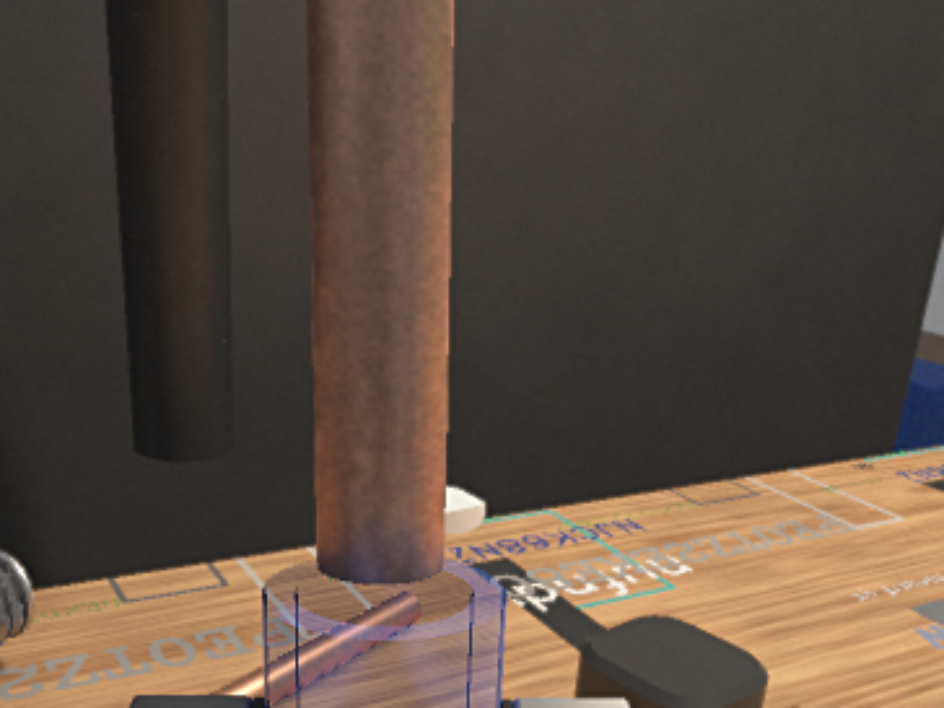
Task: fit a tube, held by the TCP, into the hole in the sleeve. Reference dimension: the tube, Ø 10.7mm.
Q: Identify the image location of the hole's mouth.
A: [384, 591]

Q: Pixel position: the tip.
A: [380, 564]

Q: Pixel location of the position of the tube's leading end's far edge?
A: [381, 546]

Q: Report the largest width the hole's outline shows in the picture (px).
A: 179 px

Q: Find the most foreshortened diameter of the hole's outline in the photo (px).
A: 65 px

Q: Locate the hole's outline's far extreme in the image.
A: [385, 561]

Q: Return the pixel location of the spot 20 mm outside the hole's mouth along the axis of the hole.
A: [388, 337]

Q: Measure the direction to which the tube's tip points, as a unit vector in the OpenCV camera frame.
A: [-0.01, 0.96, 0.30]

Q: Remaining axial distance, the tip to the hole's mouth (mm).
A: 0.4 mm

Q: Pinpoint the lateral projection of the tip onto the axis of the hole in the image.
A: [384, 587]

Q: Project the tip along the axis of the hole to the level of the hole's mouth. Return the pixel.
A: [380, 568]

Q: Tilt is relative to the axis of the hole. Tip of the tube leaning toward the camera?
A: Yes

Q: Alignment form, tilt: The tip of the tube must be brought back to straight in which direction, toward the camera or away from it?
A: The tip must be brought back 2.2° away from the camera.

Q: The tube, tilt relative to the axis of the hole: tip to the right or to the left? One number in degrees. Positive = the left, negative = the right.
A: -0.8

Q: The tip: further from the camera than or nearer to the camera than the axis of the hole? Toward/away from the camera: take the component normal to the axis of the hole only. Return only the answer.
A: Further

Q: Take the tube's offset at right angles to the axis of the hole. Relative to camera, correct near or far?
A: Near
